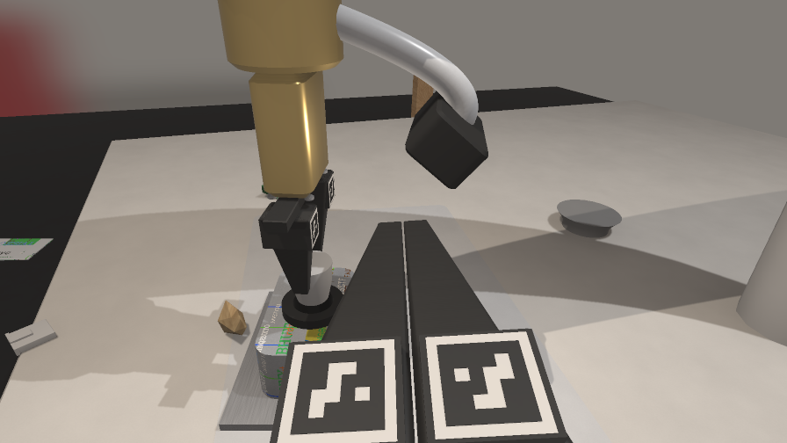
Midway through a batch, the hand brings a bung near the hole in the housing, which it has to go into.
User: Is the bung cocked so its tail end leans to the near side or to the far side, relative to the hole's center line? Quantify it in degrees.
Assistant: 1.2° to the near side

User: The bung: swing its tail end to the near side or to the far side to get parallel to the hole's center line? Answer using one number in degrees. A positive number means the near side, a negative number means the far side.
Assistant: -1.2

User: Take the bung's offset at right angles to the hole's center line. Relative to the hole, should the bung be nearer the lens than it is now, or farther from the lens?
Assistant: Farther

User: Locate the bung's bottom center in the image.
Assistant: (313, 295)

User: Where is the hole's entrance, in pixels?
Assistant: (313, 300)

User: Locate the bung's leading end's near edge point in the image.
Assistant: (313, 305)

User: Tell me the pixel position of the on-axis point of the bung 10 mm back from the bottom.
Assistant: (311, 282)

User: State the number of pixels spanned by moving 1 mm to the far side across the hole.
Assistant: 1.0

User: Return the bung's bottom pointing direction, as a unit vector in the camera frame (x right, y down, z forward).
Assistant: [-0.02, 0.87, 0.49]

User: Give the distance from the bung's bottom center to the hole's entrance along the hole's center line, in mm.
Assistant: 7.0

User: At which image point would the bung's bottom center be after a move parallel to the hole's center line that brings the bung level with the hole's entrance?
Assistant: (313, 304)
